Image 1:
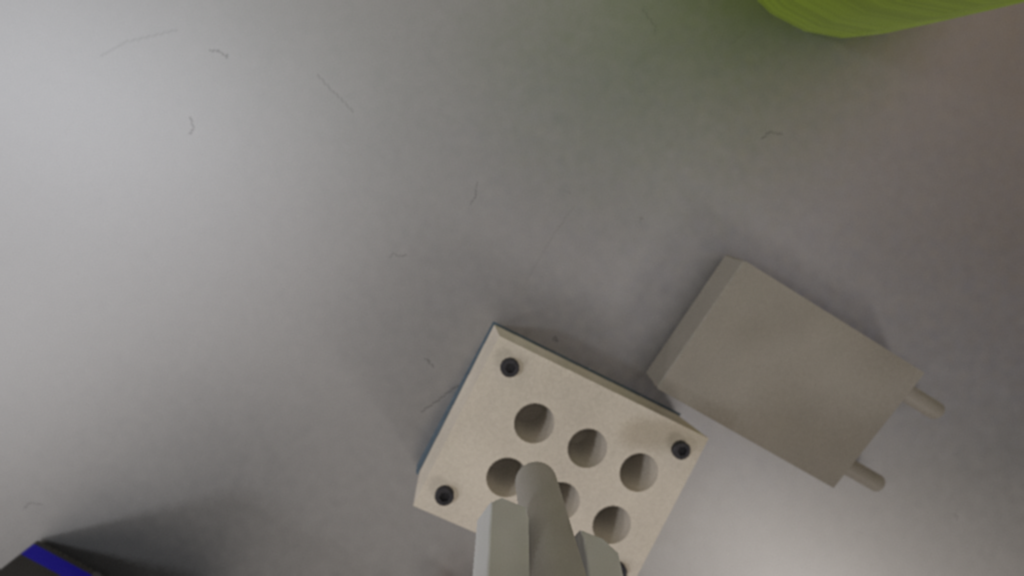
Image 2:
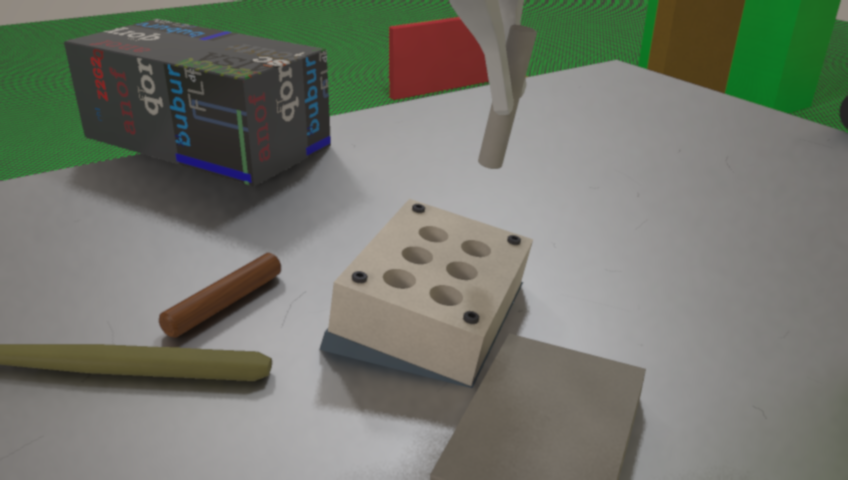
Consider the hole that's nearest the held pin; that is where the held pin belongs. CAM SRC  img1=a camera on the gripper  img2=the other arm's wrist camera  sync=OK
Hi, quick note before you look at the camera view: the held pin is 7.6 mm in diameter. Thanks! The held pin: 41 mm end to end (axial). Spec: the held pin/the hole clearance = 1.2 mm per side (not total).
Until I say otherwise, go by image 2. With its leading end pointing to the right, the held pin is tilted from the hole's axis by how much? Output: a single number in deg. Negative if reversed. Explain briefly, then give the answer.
Leading end at [489, 164]
30 mm back along its center line: [513, 68]
If it were straight, that would be at [511, 69]
The difference has a component of 1.6 px to the right
At about 3.54 px/mm, that's 1.6 / 3.54 = 0.5 mm
Its rear end leans asin(0.5 / 30) = 1° that way, so its leading end points to the left
Answer: -1
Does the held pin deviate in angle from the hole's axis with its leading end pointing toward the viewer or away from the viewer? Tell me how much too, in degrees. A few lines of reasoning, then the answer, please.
Leading end at [489, 164]
30 mm back along its center line: [513, 68]
If it were straight, that would be at [511, 69]
The difference has a component of 2.2 px away from the viewer
At about 1.1 px/mm, that's 2.2 / 1.1 = 2.0 mm
Its rear end leans asin(2.0 / 30) = 4° that way, so its leading end points toward the viewer
Answer: Toward, 4 deg
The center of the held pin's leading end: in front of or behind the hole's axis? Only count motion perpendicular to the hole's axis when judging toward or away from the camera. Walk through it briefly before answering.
Image 2: leading end at [489, 164], hole at [475, 248]
Image 1: leading end at [535, 481], hole at [534, 423]
Let g be the gap along the axis, d the offset away from image 2's camera, and s the offset to the right in image 2
s ≈ -1.8 mm
In image 2 it looks 25.8 mm out along the axis: 0.85 g + 0.52 d = 25.8
In image 1 it looks 9.5 mm out along the axis: 0.36 g - 0.59 d - 0.72 s = 9.5
Solving: g = 28.3 mm, d = 3.4 mm
Answer: Behind
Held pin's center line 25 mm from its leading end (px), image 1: [552, 561]
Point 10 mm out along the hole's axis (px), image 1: [540, 439]
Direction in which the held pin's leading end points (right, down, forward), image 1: [-0.04, -0.04, 1.00]
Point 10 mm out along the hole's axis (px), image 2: [482, 221]
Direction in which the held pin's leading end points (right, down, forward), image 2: [-0.18, 0.86, 0.47]
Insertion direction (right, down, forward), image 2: [-0.16, 0.83, 0.53]
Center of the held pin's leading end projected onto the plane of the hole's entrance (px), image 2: [471, 241]
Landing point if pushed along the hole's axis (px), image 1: [518, 427]
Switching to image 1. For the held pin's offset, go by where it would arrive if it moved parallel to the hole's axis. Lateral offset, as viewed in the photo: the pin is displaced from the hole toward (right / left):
Left
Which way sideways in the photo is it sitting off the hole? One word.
left
